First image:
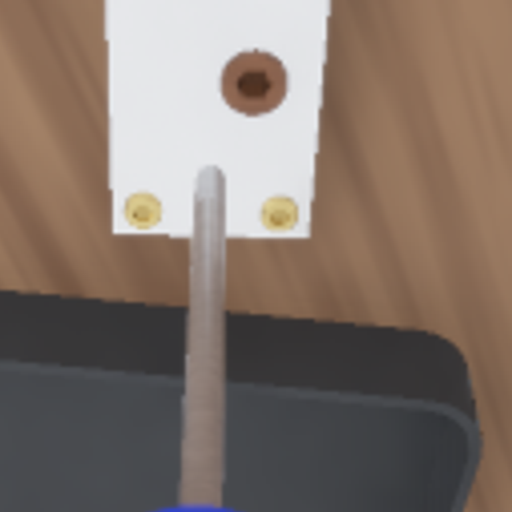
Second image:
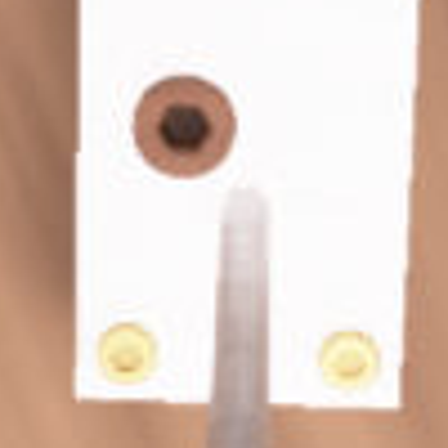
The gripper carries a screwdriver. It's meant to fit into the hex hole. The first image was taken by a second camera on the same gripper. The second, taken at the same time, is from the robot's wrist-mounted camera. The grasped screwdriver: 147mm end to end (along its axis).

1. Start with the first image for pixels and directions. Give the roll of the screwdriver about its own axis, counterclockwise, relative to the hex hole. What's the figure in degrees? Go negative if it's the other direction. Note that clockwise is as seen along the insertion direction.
10
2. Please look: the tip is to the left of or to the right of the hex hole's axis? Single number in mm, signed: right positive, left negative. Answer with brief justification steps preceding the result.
Tip at [210, 177], hex hole at [254, 86]
Gap along the axis ≈ 28.1 mm
Pushed straight in, it lands at [213, 86]
Its miss has a component of 41.0 px left
Scale that way ≈ 6.11 px/mm
Offset = 41.0 / 6.11 = 6.7 mm
Final answer: -6.7
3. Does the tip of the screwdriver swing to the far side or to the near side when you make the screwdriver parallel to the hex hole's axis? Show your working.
If it were straight, the screwdriver would be seen about 31° from end-on
It's seen about 29° from end-on
Its rear end leans 31 - 29 = 2° to the near side, so its tip points to the far side
Final answer: Near side
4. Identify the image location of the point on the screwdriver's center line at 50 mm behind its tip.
[204, 380]
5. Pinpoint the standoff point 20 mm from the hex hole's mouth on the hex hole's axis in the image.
[255, 149]
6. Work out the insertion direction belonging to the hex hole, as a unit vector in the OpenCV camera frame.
[0.04, -0.68, 0.73]
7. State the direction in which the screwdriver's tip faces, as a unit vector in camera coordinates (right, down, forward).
[0.04, -0.65, 0.76]
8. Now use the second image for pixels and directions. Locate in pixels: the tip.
[245, 205]
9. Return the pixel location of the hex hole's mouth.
[183, 129]
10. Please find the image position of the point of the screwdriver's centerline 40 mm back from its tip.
[240, 369]
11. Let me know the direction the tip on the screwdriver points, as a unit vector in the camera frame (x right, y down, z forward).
[0.04, -0.31, 0.95]
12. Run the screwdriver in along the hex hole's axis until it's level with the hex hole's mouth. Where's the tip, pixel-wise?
[247, 130]
